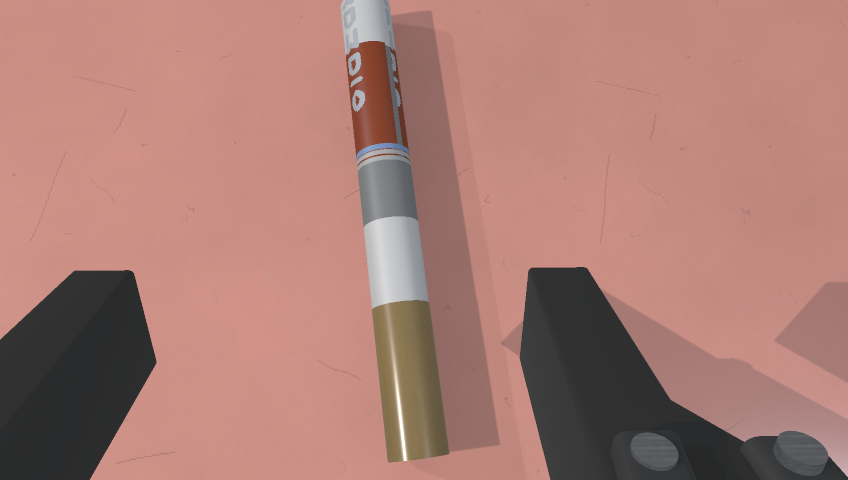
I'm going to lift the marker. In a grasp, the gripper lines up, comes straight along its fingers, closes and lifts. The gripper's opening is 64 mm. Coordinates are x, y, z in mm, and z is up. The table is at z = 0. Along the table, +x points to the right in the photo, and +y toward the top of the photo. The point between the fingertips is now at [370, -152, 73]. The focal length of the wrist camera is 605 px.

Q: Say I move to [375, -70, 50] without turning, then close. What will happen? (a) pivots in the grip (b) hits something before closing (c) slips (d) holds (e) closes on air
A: e
